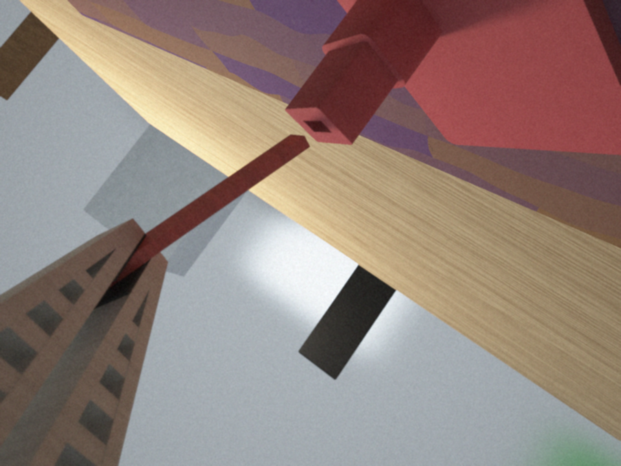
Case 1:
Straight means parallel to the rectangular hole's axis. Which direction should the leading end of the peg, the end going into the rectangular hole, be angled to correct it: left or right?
left
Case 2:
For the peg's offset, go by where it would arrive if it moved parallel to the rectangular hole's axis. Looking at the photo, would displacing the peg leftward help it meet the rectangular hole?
No
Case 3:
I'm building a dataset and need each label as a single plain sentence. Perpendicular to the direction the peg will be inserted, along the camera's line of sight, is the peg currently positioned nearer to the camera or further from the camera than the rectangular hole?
It is positioned further from the camera.
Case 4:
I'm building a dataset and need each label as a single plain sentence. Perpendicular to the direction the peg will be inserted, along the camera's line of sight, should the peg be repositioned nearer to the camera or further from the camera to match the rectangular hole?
It should be repositioned nearer to the camera.
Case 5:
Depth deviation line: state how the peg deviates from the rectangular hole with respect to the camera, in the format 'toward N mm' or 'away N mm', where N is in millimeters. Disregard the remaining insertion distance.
away 3.1 mm
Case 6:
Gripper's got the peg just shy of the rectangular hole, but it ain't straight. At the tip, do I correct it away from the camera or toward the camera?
Toward
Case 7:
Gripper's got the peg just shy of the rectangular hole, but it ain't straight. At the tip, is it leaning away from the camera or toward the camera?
Away
